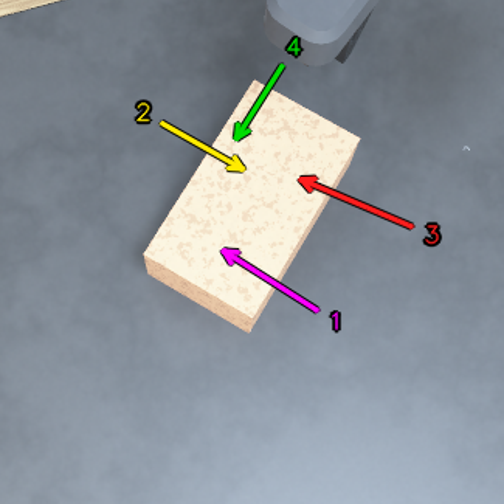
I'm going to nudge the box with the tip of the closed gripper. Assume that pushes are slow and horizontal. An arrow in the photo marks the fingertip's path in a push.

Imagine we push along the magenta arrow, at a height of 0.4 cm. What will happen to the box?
It slides, and turns clockwise by about 25° (seen from above).
